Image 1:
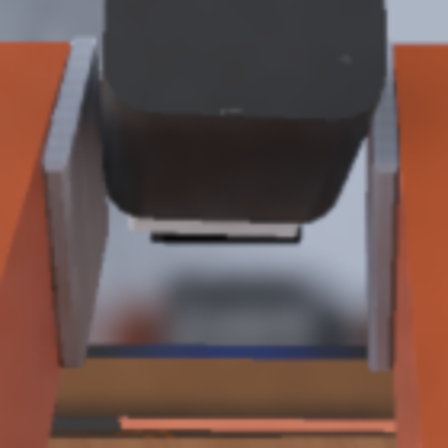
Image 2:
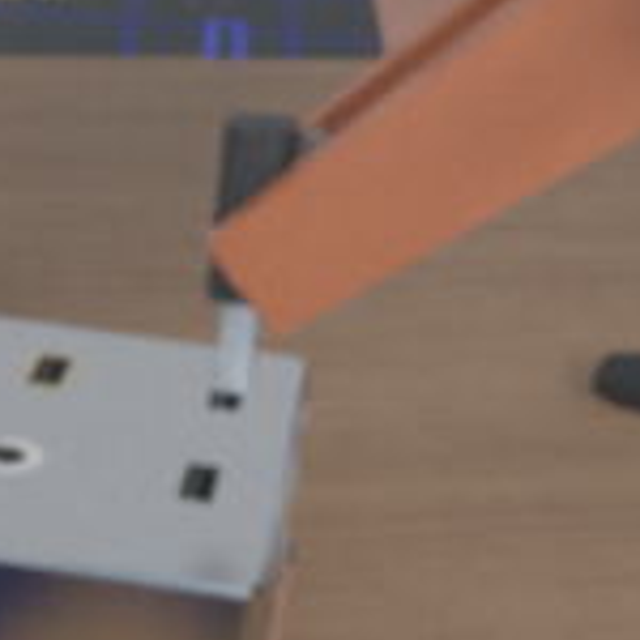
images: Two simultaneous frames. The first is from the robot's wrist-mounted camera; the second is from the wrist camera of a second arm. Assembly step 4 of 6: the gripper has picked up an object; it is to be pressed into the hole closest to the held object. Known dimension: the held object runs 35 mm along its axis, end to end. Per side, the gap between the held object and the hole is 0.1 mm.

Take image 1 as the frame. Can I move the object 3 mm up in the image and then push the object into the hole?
No. Swing the object's rear end 6 degrees left, pivoting on its tip. Then make that move, and slide it straight in.
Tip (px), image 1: (213, 204)
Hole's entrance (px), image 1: (226, 215)
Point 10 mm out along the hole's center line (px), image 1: (219, 182)
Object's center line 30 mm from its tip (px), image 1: (240, 65)
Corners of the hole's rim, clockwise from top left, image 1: (151, 186), (302, 188), (301, 245), (149, 243)
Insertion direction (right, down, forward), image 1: [0.01, 0.27, 0.96]
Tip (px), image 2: (234, 381)
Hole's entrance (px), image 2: (199, 482)
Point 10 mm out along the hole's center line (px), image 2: (206, 414)
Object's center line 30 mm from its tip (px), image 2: (259, 158)
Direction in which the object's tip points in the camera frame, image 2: [-0.10, 0.97, 0.23]
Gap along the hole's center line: 15 mm
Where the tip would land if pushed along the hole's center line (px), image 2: (223, 486)
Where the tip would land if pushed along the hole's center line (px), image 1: (224, 254)
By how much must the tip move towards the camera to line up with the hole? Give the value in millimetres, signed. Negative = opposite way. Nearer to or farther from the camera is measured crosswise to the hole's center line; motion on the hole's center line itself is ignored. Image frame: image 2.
0
